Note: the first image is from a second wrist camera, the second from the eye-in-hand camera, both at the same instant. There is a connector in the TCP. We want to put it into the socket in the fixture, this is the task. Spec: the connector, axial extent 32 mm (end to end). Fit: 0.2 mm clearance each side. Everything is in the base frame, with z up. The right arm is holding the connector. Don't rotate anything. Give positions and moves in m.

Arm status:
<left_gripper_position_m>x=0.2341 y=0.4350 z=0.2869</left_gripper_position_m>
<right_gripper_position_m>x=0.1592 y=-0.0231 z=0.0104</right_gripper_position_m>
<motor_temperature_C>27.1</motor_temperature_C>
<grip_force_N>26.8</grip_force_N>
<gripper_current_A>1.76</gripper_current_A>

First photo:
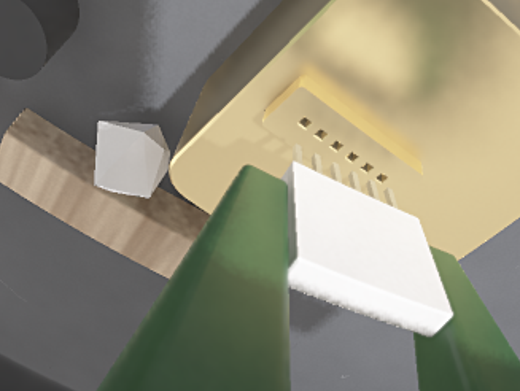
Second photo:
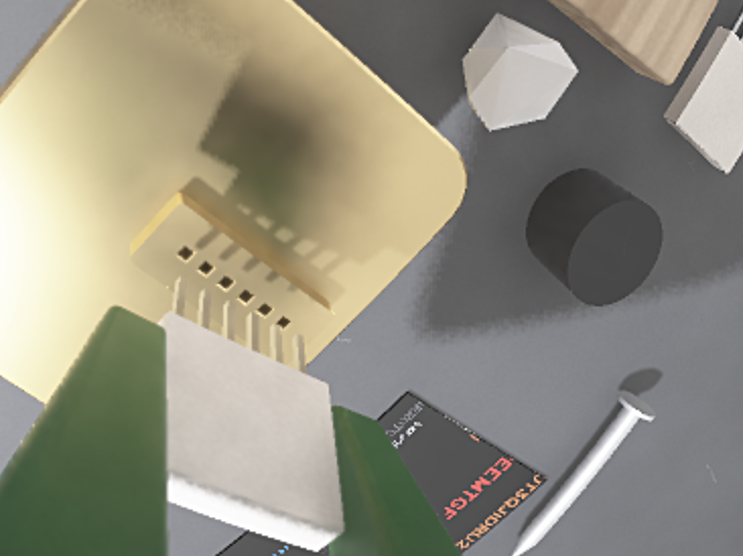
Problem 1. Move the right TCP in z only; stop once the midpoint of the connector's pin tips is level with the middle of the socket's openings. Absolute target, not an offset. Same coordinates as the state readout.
x=0.1592 y=-0.0231 z=0.0055
